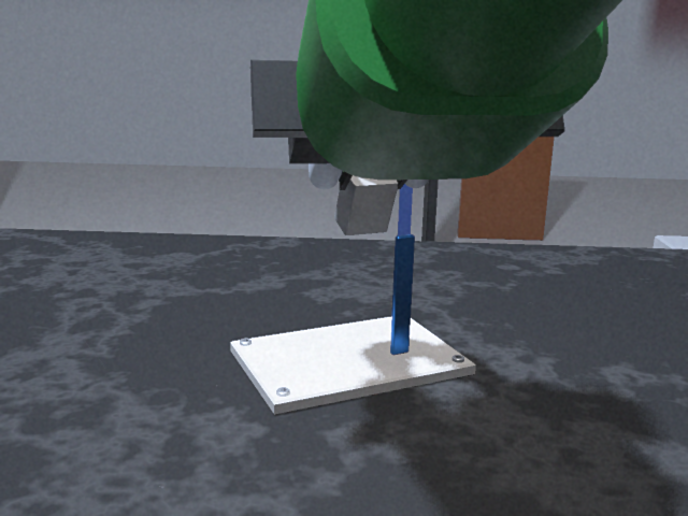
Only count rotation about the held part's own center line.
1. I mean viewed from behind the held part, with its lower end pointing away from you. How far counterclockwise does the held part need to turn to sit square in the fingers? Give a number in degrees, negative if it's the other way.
-13
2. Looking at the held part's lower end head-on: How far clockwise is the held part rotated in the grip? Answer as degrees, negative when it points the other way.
13
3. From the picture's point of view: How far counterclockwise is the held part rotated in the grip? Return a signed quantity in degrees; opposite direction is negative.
13
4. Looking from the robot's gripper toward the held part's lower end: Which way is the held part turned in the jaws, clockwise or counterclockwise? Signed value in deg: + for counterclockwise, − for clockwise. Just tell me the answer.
13
